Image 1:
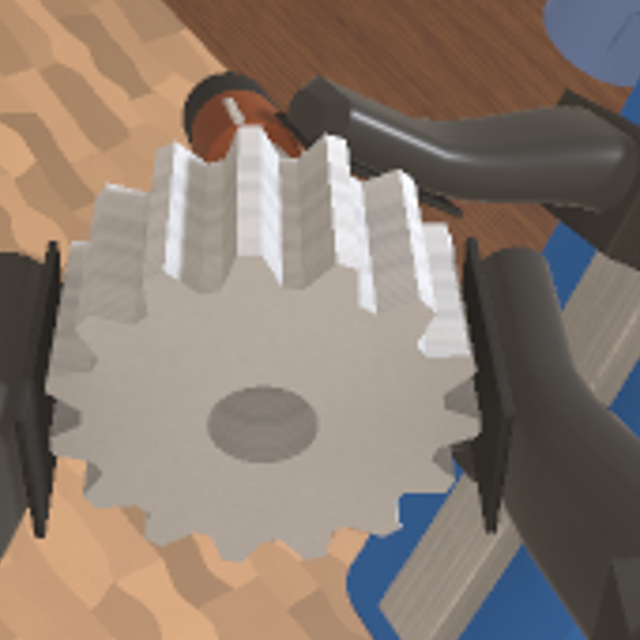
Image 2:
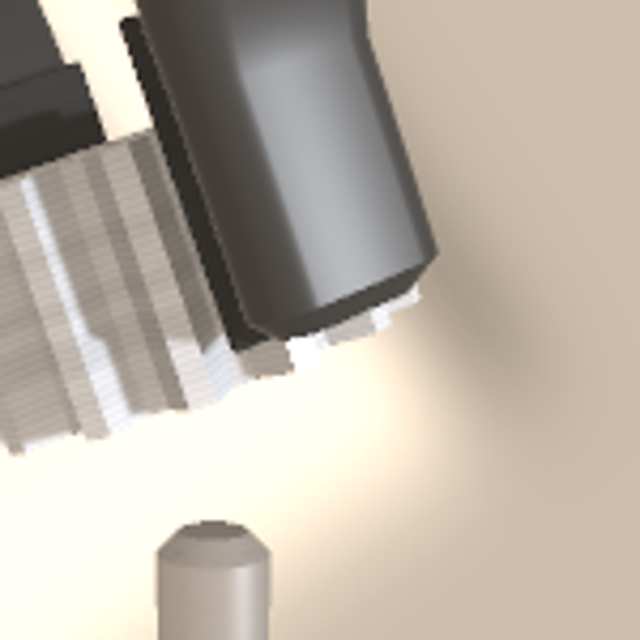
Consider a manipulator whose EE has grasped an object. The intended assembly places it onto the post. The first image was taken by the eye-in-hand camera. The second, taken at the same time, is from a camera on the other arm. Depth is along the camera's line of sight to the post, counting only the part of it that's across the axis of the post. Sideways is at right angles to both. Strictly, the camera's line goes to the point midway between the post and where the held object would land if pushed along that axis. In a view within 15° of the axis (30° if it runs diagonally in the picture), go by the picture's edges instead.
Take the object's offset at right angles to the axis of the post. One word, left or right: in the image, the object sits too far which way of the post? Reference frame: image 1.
left

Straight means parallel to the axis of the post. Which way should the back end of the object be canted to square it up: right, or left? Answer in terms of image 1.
It should be canted right.

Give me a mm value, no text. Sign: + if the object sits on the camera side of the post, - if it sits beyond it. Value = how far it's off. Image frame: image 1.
4

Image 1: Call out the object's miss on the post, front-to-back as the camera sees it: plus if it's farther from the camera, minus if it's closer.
-4 mm

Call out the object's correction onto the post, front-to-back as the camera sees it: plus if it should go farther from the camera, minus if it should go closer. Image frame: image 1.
+4 mm

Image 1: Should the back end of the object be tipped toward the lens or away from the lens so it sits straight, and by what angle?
Toward the lens, 12°

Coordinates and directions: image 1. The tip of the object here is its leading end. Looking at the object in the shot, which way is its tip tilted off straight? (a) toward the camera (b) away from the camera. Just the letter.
a
